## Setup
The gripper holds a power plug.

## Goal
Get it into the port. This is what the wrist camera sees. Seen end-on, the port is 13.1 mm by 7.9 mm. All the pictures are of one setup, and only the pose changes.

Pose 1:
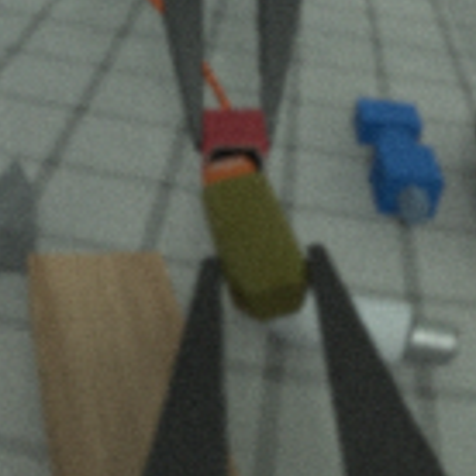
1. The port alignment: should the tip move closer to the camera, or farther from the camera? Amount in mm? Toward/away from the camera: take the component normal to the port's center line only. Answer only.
0.9 mm closer
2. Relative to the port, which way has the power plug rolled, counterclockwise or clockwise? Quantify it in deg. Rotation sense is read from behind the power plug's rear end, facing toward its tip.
12° counterclockwise
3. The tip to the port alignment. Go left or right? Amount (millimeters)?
2.1 mm right
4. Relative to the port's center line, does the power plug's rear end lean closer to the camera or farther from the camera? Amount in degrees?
5° farther
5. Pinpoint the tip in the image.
[227, 173]
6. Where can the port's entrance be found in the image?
[235, 162]
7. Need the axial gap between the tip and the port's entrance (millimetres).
3.8

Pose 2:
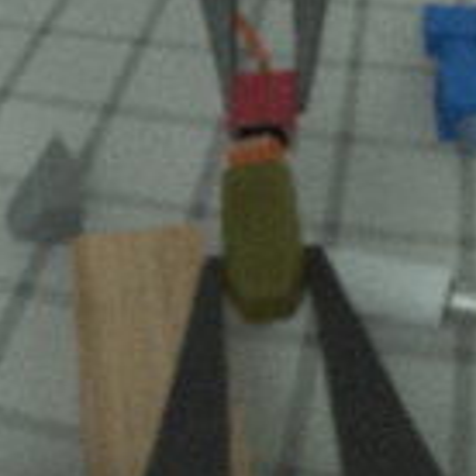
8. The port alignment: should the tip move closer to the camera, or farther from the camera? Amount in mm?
1.5 mm closer
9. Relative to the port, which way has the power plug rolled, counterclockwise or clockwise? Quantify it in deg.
6° counterclockwise
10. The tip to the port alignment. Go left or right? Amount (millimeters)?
1.4 mm right
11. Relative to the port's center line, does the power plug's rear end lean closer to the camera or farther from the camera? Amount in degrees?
1° farther
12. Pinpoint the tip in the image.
[254, 150]
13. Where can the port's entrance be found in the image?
[261, 138]
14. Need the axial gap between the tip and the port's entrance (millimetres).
3.0

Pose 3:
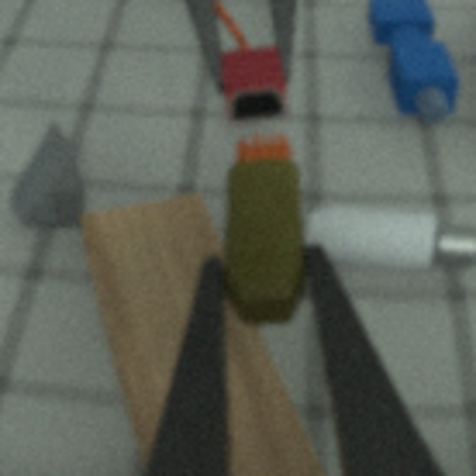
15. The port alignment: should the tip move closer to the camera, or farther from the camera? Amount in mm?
2.1 mm farther
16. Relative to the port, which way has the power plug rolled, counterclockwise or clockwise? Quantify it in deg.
0°
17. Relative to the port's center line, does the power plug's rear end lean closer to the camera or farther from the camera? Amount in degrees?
5° farther
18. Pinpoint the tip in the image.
[263, 146]
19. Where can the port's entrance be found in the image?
[256, 105]
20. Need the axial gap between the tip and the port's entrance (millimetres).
22.7

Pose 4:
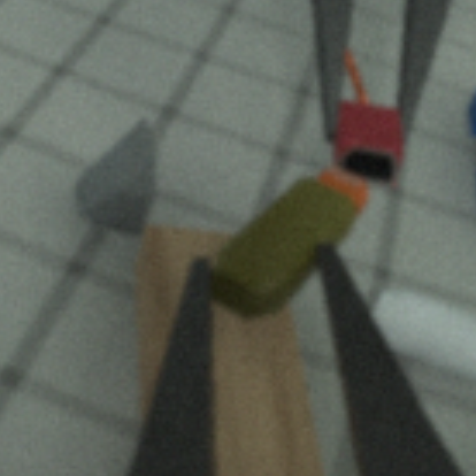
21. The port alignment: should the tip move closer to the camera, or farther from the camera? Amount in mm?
1.5 mm closer
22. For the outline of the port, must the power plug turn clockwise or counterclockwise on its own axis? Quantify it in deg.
4° counterclockwise
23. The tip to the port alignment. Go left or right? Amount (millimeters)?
5.7 mm right
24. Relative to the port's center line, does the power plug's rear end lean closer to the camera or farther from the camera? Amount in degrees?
6° closer
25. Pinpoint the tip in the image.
[345, 185]
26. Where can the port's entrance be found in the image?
[368, 165]
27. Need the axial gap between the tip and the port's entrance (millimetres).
6.3

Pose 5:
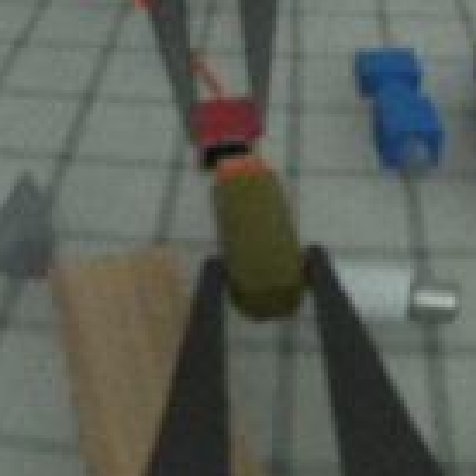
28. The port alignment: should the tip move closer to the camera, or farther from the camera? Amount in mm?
3.7 mm farther
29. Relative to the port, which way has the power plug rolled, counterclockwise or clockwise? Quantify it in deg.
2° counterclockwise
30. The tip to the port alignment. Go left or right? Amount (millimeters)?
3.0 mm left
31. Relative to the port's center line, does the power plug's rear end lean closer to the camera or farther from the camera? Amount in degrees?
1° farther
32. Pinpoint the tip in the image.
[240, 169]
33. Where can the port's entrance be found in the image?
[226, 155]
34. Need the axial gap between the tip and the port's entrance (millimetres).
13.3

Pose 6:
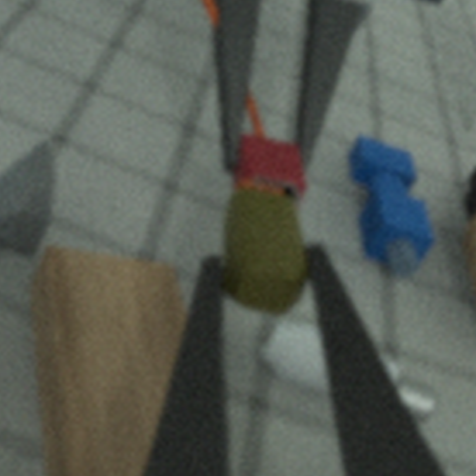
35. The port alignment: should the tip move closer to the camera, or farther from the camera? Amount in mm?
1.4 mm farther
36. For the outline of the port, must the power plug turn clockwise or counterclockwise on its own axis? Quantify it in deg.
1° clockwise
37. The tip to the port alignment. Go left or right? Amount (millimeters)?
2.8 mm right
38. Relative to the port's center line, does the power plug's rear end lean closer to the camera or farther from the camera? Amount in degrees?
8° closer
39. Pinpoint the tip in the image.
[259, 196]
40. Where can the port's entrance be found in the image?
[270, 196]
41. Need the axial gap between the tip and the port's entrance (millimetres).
1.4

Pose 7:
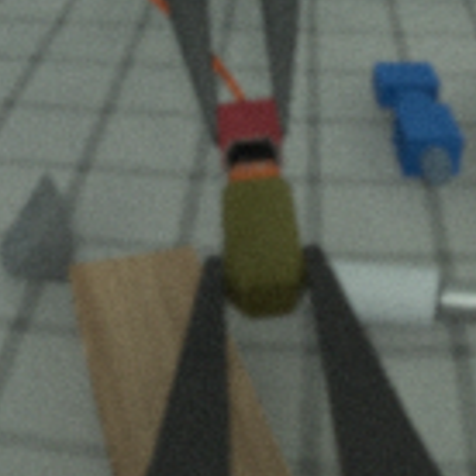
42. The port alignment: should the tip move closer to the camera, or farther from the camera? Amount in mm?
0.0 mm
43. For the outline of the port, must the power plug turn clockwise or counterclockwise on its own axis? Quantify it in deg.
0°
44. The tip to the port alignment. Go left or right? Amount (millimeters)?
0.0 mm
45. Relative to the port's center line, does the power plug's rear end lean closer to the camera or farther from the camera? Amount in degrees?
0°
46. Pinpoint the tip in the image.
[254, 176]
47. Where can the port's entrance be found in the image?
[251, 154]
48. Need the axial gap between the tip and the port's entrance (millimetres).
12.0

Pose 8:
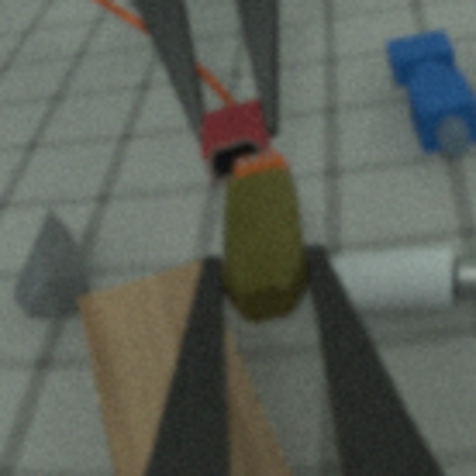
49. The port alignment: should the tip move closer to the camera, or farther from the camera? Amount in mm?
1.4 mm farther
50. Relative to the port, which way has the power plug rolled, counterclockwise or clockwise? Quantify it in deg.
1° clockwise
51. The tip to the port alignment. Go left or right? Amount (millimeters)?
5.7 mm left
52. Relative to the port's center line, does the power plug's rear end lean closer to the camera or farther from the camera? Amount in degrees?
4° farther
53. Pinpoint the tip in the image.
[260, 166]
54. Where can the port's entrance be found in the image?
[236, 159]
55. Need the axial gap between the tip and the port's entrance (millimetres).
7.0
